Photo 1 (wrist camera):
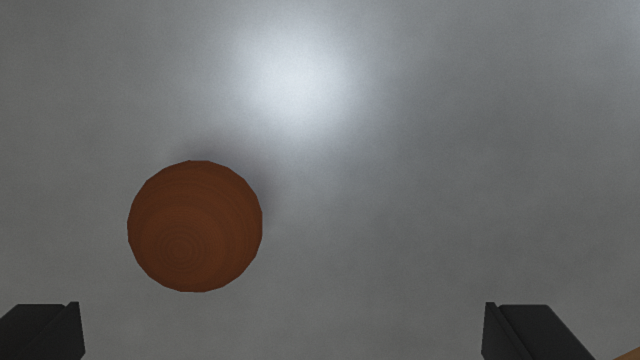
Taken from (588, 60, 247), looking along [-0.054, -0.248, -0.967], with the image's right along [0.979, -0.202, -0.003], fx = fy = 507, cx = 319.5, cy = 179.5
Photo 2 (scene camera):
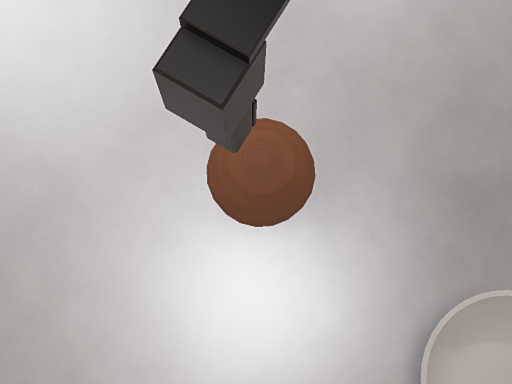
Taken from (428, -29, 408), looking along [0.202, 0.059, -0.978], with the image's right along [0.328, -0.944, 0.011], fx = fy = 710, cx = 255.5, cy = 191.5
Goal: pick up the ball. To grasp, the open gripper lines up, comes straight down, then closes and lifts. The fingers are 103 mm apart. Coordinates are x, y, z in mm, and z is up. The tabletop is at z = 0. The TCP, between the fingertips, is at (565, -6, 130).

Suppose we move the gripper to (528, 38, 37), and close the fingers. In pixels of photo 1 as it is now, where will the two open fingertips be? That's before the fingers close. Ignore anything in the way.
(67, 131) and (314, 131)

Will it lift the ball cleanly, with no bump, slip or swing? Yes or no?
No

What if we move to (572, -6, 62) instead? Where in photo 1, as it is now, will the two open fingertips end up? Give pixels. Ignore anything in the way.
(180, 229) and (446, 229)

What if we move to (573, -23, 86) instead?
(178, 298) and (473, 298)

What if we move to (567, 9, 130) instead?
(73, 271) and (485, 271)
